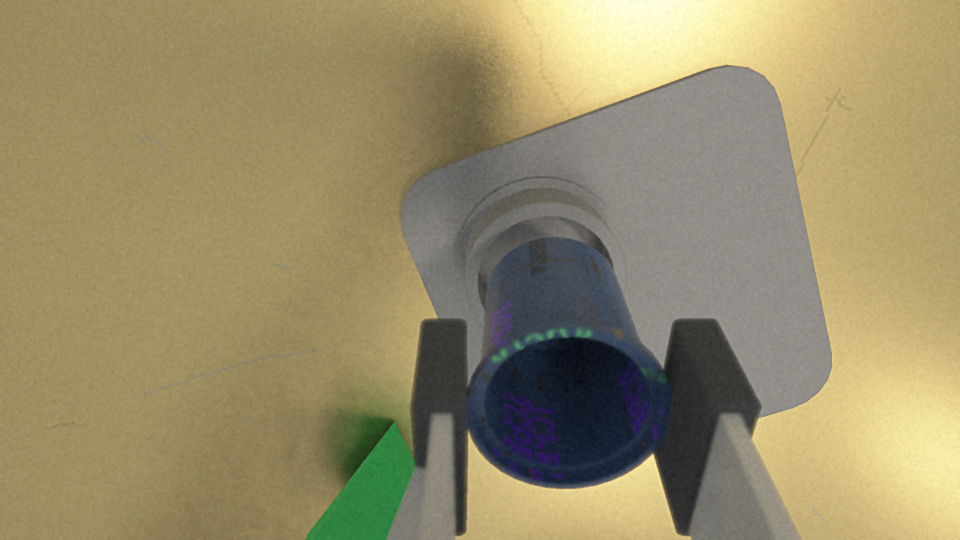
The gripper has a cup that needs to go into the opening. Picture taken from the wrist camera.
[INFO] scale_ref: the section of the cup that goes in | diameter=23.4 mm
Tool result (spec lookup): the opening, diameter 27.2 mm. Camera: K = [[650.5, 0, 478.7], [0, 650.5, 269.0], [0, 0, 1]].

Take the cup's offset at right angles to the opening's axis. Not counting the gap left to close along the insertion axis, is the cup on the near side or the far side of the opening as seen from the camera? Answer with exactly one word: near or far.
near
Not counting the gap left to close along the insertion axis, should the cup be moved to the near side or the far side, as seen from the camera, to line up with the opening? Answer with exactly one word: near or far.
far
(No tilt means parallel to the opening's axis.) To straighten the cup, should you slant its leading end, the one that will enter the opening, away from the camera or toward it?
away
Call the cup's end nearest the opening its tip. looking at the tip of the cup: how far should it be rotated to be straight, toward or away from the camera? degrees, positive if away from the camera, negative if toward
+8°
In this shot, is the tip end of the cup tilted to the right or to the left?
It's tilted to the right.
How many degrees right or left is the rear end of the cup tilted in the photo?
4° left.
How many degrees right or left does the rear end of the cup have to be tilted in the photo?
4° right.
